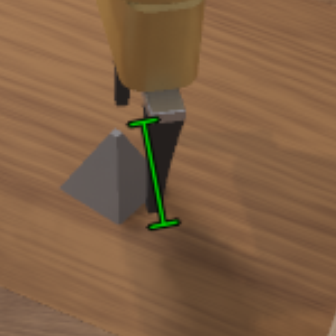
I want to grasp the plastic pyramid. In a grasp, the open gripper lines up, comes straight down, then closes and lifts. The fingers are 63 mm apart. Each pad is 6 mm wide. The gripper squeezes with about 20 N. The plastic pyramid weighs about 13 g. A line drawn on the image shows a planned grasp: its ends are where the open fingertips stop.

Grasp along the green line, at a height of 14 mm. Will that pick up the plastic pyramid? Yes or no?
No
